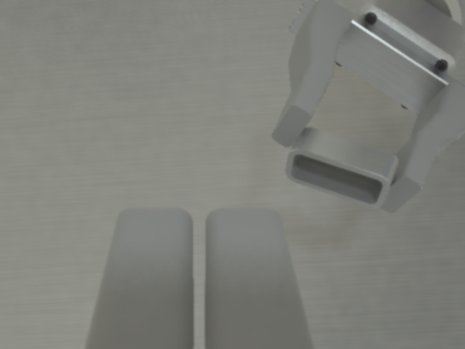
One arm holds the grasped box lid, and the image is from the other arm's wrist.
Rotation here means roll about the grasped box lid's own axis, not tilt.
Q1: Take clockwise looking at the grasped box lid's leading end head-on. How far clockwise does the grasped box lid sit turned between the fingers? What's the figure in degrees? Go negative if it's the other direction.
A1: -19.1
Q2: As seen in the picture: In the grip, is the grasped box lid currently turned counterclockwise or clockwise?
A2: Counterclockwise
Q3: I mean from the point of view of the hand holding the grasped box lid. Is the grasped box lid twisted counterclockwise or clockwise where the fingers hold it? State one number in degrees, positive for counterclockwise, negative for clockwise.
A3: -19.1
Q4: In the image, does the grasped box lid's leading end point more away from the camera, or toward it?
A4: Toward
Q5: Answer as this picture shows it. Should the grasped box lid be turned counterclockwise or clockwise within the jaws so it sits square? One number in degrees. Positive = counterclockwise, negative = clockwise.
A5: -19.1
